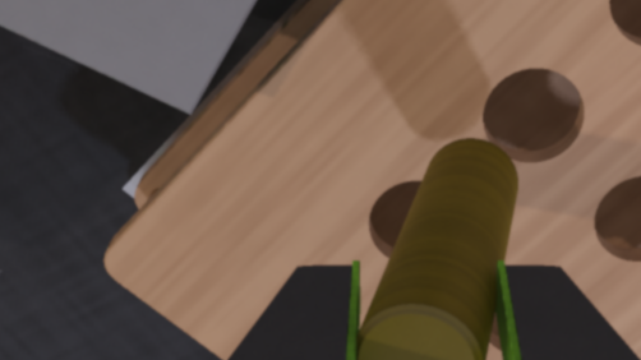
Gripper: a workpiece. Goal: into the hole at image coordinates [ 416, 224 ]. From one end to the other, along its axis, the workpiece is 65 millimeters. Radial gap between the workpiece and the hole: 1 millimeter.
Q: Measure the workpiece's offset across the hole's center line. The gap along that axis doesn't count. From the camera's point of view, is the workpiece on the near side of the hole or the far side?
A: The near side.
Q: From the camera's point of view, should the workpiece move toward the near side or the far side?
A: Toward the far side.
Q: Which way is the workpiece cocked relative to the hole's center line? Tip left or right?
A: right
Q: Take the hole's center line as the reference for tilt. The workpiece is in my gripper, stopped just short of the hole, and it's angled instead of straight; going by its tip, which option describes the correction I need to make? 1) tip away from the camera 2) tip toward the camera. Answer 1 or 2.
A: 2
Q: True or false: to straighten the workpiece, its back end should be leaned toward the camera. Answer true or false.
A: false
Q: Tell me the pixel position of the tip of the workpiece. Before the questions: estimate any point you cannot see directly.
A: (472, 180)
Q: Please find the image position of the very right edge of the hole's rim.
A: (464, 220)
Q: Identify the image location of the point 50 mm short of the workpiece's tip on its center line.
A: (433, 311)
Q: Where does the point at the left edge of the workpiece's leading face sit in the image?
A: (431, 182)
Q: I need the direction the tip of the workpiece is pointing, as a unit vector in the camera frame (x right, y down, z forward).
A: [0.16, -0.40, 0.90]
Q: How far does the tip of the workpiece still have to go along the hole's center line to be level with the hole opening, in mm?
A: 11.9 mm
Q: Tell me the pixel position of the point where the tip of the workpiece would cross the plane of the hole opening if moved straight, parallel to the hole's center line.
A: (468, 153)
